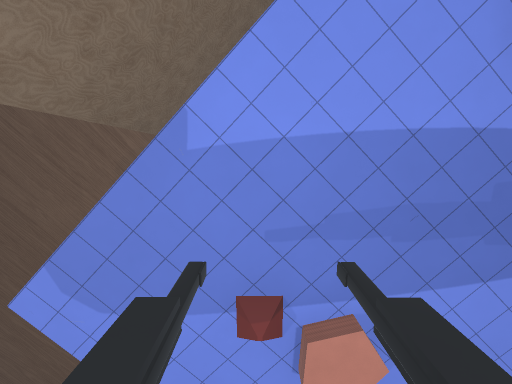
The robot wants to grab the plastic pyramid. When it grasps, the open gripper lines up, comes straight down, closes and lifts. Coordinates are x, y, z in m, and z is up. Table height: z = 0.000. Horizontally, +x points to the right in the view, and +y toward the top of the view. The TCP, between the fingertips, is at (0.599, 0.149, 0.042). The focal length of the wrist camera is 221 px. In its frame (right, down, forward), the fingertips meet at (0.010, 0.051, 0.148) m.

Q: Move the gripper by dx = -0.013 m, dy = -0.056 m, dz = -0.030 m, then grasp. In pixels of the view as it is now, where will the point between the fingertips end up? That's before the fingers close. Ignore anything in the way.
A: (253, 311)

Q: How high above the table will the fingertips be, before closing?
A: 0.012 m

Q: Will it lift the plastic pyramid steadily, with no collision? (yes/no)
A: no
